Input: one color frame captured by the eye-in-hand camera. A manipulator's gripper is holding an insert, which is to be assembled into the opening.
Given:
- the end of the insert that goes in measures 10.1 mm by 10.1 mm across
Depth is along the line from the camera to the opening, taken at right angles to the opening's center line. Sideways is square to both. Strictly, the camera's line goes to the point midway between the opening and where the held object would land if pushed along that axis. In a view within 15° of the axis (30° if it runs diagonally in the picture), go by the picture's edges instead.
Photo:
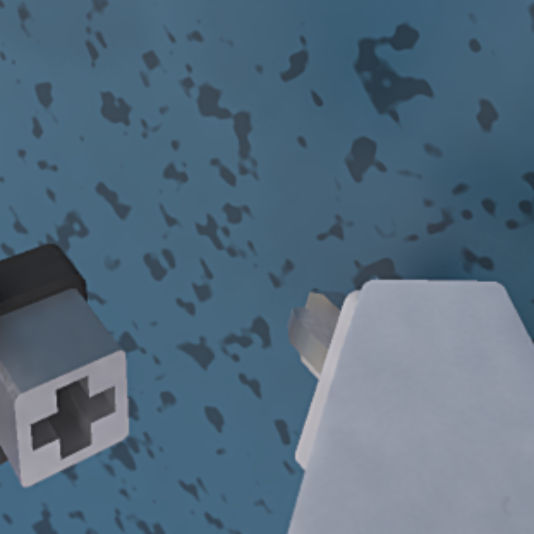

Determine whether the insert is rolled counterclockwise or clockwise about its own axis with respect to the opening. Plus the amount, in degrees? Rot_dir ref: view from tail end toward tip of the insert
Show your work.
Across its tip, its midline runs from (302, 336) to (316, 291)
Matched to the opening, that would run from (308, 334) to (309, 293)
So it's rolled about 19° clockwise
Answer: Clockwise, 19 degrees
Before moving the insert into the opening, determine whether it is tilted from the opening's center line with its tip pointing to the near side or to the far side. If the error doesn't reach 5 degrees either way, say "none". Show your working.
If it were straight, the insert would be seen about 51° from end-on
It's seen about 51° from end-on
Its tail end leans 51 - 51 = 0°
Answer: none
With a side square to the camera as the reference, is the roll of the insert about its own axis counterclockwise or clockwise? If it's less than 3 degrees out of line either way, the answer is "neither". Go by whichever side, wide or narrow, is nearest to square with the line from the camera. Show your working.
Across its tip, its midline runs from (302, 336) to (316, 291)
Square to the camera, that would run from (292, 333) to (326, 294)
So it's rolled about 36° counterclockwise
Answer: Counterclockwise
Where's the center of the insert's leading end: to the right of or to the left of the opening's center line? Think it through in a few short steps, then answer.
Tip at (309, 313), opening at (74, 417)
Gap along the axis ≈ 0.4 mm
Pushed straight in, it lands at (307, 312)
Its miss has a component of 245.8 px right
Scale that way ≈ 8.22 px/mm
Offset = 245.8 / 8.22 = 29.9 mm
Answer: Right
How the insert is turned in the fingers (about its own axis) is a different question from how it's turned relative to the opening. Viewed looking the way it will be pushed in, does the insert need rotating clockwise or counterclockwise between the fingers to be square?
counterclockwise
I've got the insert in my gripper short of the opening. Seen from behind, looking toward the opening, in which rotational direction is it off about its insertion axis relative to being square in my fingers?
Clockwise
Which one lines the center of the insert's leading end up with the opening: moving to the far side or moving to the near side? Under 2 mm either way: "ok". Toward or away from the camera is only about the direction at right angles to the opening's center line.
Near side
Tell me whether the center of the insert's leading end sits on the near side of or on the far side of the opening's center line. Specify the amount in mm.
Far side, 17.0 mm
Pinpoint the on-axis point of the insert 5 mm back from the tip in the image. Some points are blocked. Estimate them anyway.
(329, 334)
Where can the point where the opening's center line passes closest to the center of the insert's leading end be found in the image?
(75, 419)
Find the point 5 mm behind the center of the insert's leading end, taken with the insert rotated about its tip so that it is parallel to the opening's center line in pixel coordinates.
(330, 334)
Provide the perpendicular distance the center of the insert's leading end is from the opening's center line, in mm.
34.4 mm
